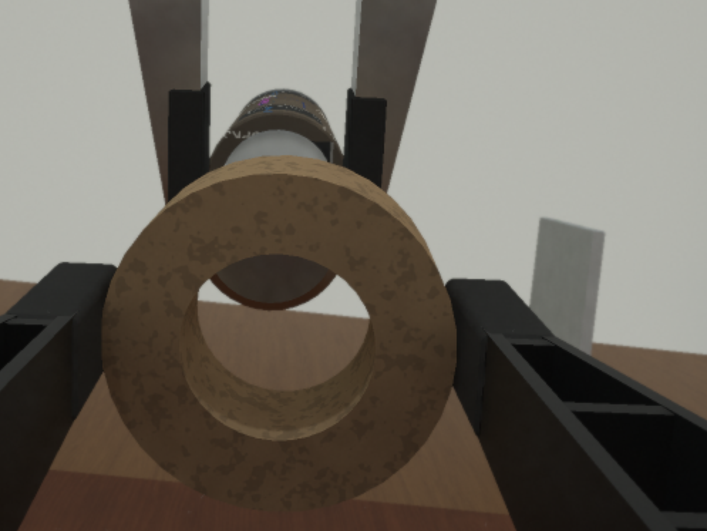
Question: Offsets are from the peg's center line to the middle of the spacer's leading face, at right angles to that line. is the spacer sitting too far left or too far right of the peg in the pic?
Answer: too far right
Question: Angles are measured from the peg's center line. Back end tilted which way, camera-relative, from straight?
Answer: Away from the camera.
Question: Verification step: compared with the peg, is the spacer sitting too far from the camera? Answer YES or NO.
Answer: YES
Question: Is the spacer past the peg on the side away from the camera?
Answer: Yes
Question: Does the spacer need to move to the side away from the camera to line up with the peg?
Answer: No
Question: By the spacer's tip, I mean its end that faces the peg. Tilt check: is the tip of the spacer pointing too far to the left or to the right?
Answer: right
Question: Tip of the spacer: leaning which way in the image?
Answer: Right
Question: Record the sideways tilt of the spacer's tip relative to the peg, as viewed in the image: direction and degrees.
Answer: Right, 3°
